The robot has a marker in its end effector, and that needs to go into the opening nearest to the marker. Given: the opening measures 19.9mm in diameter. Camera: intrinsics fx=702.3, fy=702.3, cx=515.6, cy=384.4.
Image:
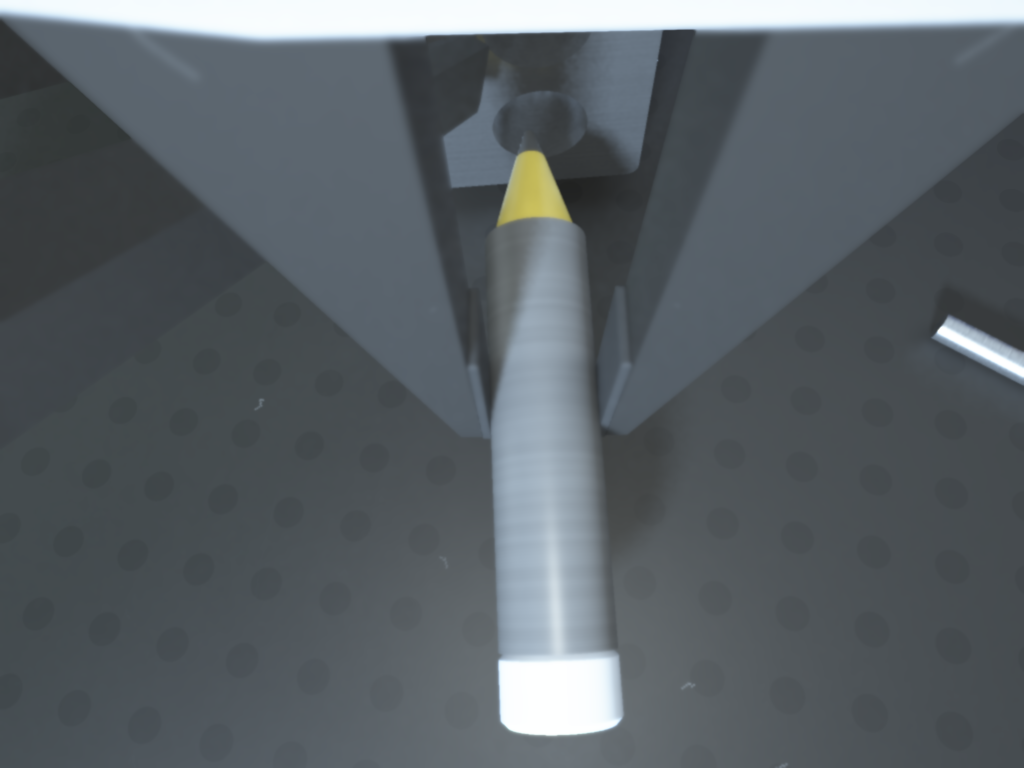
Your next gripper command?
Tilt the marker's rear end 4.2 degrees nearer to the camera, pivoting on its leading end. Move the marker 2.4 mm to the right and 6.3 mm further from the camera. Then slide it straight in.
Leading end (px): (528, 133)
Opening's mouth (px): (540, 126)
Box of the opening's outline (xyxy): [492, 91, 587, 157]
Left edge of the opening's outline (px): (492, 131)
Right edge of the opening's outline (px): (587, 121)
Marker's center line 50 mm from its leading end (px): (542, 374)
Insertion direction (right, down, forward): [-0.06, -0.93, 0.36]
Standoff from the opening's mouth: 6.8 mm
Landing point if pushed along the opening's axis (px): (526, 106)
